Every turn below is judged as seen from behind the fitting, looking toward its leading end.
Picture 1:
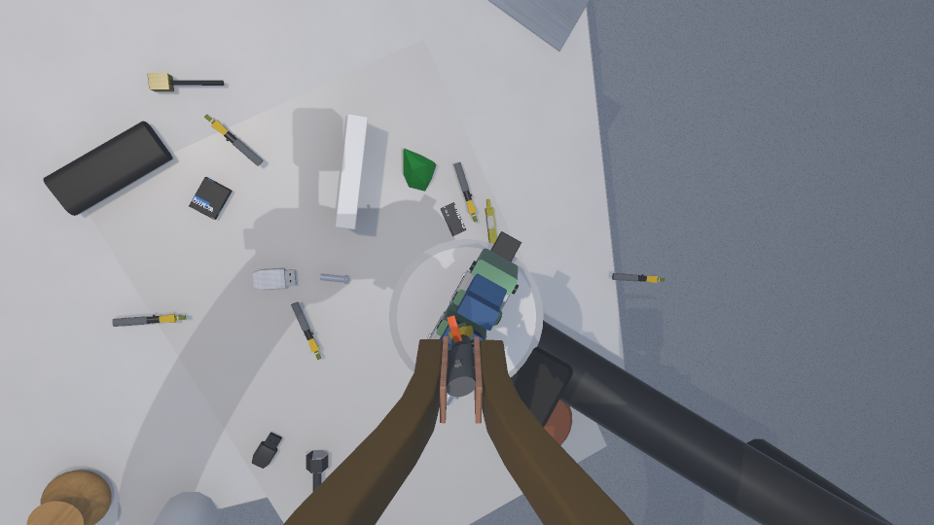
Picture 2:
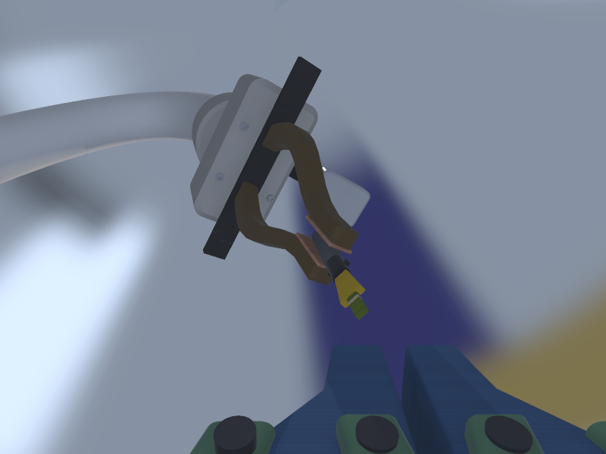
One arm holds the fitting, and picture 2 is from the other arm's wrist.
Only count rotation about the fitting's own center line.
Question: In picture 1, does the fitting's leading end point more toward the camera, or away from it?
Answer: away
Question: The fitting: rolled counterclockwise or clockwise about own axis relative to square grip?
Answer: counterclockwise
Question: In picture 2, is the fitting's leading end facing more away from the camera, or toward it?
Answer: toward
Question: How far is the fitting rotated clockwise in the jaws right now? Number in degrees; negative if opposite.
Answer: -18
